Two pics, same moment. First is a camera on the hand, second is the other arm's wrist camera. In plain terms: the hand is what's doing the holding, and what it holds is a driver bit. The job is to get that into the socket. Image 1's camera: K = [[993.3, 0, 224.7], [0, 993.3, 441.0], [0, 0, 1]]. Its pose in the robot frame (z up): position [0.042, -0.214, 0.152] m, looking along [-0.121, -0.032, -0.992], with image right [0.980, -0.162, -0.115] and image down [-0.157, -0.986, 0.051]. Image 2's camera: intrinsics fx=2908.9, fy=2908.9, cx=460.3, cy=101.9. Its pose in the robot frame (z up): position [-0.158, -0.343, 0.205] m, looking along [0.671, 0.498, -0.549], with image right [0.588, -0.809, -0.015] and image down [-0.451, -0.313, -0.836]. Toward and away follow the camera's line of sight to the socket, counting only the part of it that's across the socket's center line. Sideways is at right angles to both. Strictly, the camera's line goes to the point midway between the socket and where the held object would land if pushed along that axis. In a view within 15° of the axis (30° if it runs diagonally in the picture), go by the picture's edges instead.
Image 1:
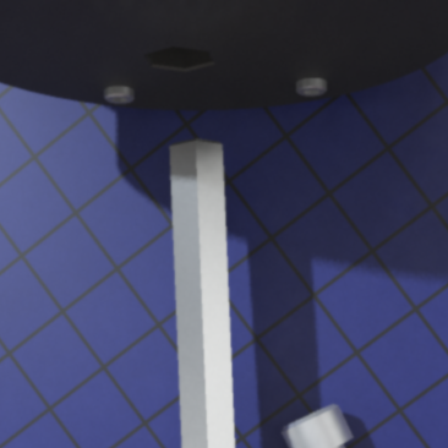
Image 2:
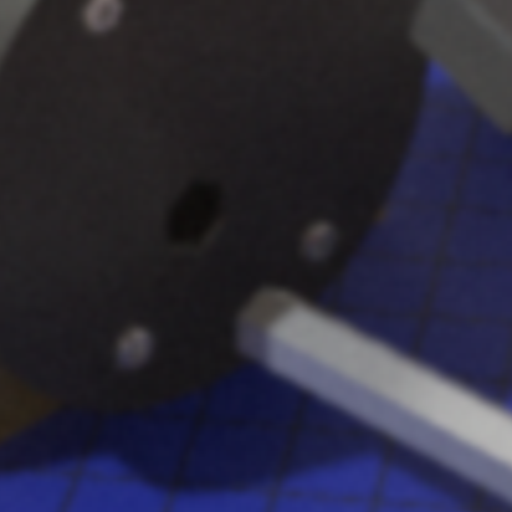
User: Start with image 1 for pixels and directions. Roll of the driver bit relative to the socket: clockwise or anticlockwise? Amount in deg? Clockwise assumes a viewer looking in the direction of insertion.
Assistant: Clockwise, 7°
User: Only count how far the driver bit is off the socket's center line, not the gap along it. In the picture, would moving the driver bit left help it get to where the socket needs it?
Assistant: Yes
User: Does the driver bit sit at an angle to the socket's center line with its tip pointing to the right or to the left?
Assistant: Left
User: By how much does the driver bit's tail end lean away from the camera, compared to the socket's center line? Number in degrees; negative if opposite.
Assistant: -3
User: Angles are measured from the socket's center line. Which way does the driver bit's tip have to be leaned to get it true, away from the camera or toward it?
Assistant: Toward
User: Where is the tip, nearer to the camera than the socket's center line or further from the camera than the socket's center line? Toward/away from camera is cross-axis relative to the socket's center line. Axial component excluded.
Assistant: Further
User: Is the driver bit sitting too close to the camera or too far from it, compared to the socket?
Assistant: Too far
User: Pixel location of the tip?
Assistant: (196, 146)
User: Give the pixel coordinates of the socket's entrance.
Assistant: (179, 59)
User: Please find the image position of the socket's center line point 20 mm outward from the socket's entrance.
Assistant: (180, 218)
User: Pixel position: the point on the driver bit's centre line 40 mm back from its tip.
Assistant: (207, 437)
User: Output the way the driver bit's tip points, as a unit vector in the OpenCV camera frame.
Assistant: [-0.04, -1.00, -0.01]
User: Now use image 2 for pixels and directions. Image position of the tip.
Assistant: (259, 319)
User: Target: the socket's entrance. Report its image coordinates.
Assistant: (196, 215)
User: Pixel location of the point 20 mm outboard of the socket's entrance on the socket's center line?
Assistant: (324, 294)
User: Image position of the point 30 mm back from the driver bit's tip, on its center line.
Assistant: (465, 431)
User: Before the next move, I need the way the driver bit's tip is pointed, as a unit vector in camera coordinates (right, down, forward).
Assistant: [-0.73, -0.33, 0.59]
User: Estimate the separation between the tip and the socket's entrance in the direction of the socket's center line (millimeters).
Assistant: 8.5 mm
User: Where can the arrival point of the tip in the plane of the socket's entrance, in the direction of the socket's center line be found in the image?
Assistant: (207, 286)
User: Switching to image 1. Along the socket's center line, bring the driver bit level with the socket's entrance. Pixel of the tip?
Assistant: (195, 82)
